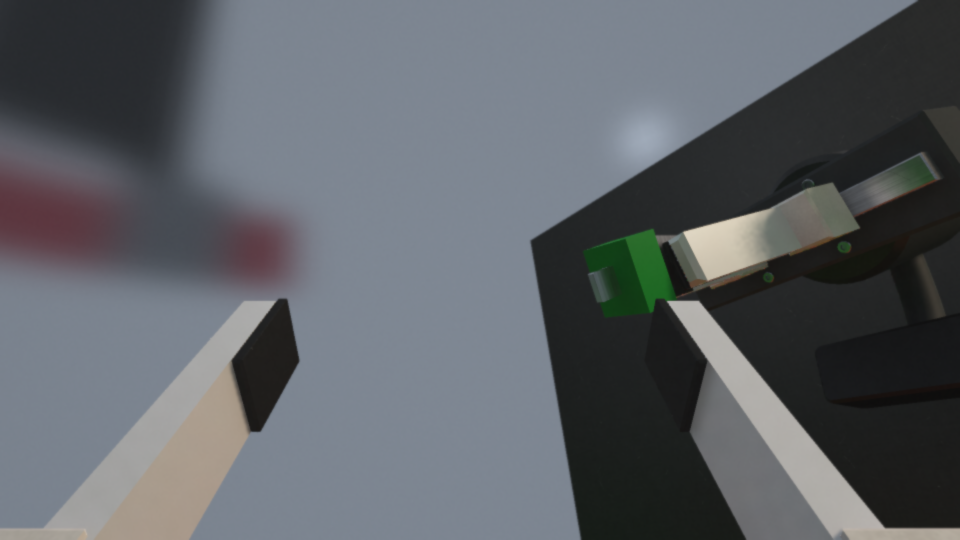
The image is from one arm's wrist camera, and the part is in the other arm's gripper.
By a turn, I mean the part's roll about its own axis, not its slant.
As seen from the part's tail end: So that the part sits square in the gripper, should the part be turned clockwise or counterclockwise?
Clockwise

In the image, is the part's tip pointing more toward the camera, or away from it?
Toward
